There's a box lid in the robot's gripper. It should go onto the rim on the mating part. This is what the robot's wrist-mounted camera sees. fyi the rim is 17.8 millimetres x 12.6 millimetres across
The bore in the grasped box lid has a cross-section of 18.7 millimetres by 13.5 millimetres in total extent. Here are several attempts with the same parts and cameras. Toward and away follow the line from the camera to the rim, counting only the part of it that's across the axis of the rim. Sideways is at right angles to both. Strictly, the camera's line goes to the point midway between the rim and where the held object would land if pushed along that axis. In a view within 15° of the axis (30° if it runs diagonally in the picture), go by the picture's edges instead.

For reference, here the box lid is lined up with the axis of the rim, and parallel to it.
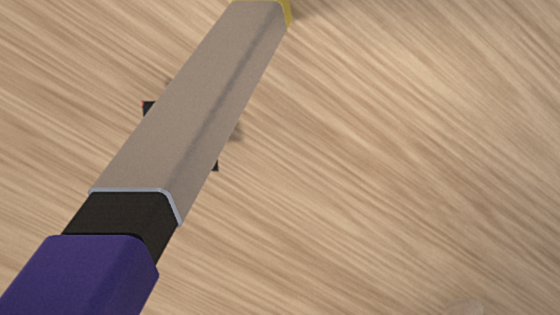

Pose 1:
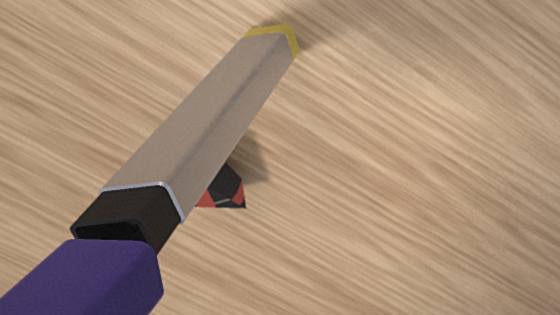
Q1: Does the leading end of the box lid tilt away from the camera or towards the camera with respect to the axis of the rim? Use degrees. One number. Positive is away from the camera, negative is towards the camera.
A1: 5
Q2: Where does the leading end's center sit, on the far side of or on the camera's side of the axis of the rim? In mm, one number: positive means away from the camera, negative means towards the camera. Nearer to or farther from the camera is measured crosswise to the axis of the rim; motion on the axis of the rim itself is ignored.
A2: -4.3
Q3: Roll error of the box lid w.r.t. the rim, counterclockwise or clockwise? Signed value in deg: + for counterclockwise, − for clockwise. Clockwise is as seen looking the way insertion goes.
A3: -9
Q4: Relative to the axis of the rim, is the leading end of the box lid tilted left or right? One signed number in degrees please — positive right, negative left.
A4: 6
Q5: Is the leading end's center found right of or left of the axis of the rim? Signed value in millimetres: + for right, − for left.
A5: 3.7
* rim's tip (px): (113, 241)

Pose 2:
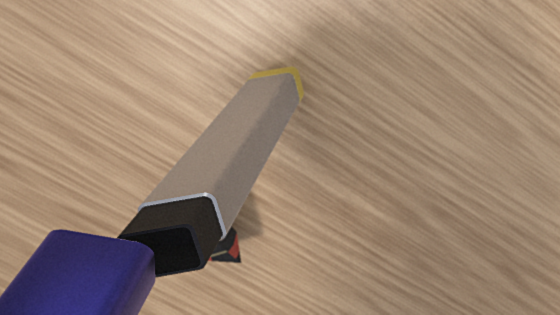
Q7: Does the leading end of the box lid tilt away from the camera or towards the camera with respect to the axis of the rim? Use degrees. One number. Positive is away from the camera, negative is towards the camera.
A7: -16
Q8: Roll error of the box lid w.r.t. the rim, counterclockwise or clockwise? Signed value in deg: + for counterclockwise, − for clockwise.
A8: -23
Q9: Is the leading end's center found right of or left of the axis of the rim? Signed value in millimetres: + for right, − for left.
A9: -9.1
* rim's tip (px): (161, 252)
